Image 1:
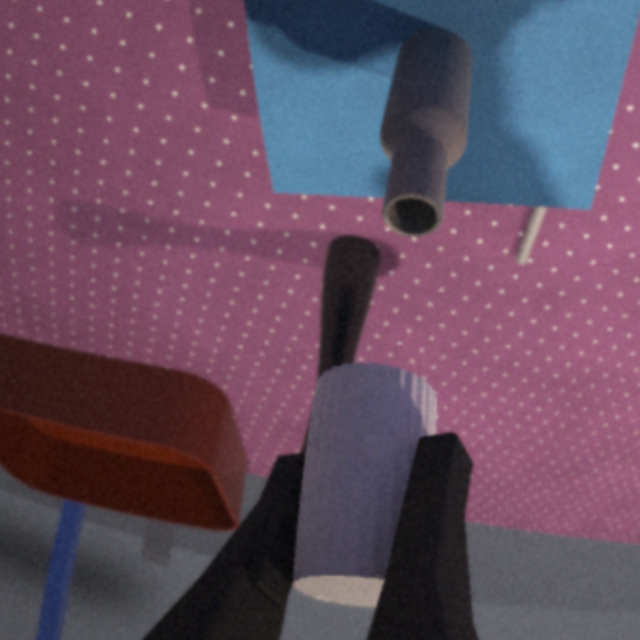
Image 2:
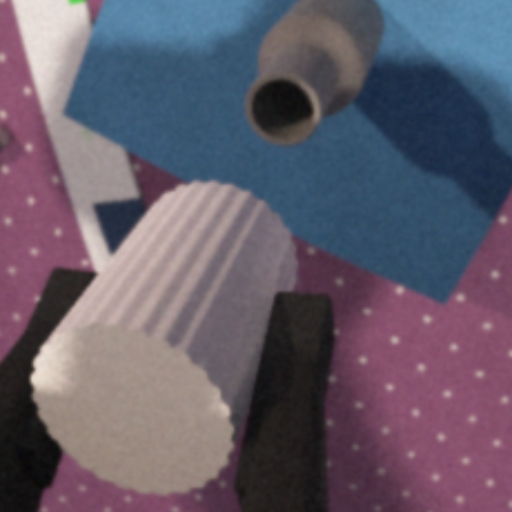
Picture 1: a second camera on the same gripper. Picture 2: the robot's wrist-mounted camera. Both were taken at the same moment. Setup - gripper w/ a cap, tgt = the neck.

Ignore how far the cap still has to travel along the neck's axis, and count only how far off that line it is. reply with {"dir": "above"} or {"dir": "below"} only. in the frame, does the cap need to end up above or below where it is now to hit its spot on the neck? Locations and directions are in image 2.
{"dir": "above"}
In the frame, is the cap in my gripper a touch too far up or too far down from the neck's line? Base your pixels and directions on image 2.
down
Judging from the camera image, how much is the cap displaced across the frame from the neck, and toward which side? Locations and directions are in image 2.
0.9 mm toward the right
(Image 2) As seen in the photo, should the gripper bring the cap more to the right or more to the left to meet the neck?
It should bring it more to the left.
